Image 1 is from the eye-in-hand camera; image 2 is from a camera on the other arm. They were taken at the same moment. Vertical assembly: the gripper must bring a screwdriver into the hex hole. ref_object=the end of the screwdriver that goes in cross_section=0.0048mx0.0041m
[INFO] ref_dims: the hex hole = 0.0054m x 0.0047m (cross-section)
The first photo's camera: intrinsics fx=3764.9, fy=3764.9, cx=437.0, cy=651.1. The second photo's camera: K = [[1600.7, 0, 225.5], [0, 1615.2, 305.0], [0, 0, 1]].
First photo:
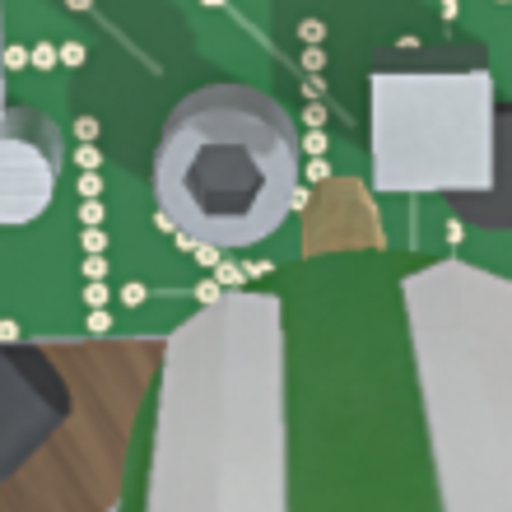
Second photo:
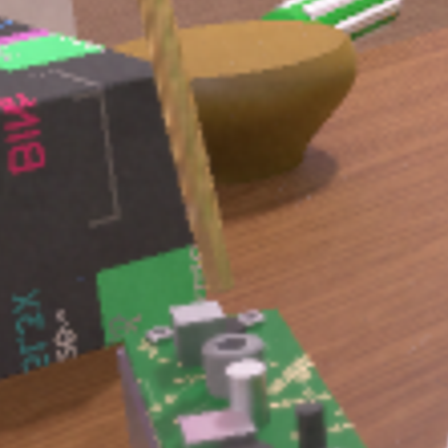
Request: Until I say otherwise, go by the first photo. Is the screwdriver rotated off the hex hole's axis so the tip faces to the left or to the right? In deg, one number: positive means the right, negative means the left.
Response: -2
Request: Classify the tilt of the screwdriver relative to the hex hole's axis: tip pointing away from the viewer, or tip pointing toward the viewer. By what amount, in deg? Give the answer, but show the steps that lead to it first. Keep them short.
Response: If it were straight, the screwdriver would be seen about 16° from end-on
It's seen about 10° from end-on
Its back end leans 16 - 10 = 6° toward the viewer, so its tip points away from the viewer
=> away, 6°
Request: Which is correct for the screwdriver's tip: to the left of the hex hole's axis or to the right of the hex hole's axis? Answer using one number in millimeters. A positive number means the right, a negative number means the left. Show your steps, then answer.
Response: Tip at (339, 208), hex hole at (223, 180)
Gap along the axis ≈ 6.1 mm
Pushed straight in, it lands at (341, 181)
Its miss has a component of 116.6 px to the right
Scale that way ≈ 15.69 px/mm
Offset = 116.6 / 15.69 = 7.4 mm
=> +7.4
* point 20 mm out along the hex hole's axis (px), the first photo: (206, 272)
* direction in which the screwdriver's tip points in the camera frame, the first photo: [-0.05, -0.29, 0.96]
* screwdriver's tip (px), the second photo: (220, 289)
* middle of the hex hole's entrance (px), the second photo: (232, 344)
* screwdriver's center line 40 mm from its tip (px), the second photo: (160, 30)
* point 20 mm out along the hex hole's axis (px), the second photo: (218, 215)
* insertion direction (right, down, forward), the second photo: [0.10, 0.93, 0.35]
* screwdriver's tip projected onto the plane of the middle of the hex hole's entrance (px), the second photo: (225, 326)
